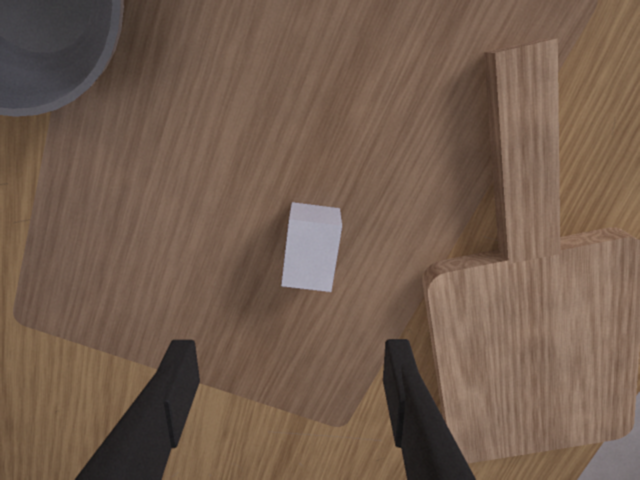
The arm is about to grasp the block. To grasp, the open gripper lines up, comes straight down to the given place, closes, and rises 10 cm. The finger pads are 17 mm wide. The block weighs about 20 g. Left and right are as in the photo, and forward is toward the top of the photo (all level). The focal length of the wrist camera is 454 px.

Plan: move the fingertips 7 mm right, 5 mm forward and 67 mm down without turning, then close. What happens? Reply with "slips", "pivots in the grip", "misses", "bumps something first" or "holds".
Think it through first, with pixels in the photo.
Open fingertips: [243, 267] and [380, 267]
Their height above the table: 17 mm
Way in: clear.
The fingers overlap it by 7 mm from their tips.
Width at the pads: 26 mm
Once gripped, the pads press on it head-on.
Weight: about 20 g
Center of mass: [311, 246], 10 mm horizontally from the middle of where it's gripped
The pads can hold that.
Answer: holds

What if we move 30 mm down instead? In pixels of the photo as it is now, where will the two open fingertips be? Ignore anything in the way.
[214, 316] and [374, 316]

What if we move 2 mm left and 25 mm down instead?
[207, 323] and [370, 322]
